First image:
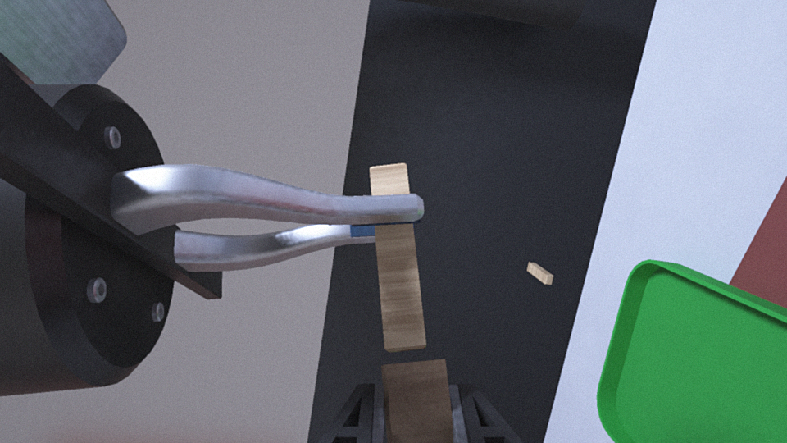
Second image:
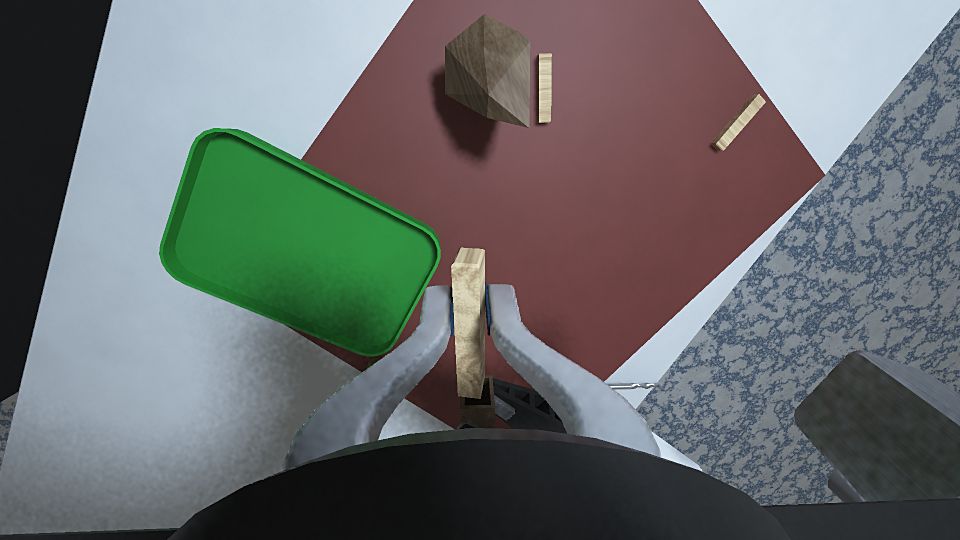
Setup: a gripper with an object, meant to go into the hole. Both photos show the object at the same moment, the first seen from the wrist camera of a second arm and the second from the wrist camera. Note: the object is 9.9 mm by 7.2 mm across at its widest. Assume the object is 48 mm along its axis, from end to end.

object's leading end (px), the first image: (406, 350)
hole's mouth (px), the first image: (411, 362)
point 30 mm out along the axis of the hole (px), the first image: (399, 241)
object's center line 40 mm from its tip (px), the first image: (391, 197)
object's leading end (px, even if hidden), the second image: (471, 387)
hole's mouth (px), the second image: (476, 391)
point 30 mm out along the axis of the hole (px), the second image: (475, 318)
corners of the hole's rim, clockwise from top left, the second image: (463, 378), (488, 378), (491, 404), (463, 405)
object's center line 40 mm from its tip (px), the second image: (469, 282)
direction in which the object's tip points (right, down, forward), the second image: [0.01, 0.87, 0.49]
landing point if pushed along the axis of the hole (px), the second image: (472, 393)
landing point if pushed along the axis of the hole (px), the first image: (407, 362)
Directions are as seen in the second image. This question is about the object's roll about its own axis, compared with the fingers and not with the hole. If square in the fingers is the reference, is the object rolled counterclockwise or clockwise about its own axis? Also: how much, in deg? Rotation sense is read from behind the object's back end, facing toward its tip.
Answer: clockwise, 11°
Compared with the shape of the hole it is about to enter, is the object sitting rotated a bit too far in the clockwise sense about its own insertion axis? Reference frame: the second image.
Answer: Yes
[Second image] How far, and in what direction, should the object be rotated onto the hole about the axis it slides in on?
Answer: 11 degrees counterclockwise
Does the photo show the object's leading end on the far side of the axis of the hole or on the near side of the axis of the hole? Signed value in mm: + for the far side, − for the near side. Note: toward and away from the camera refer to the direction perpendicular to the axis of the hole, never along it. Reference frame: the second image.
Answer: -0.8
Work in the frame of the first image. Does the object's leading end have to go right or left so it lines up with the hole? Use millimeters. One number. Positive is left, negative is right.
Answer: -1.0
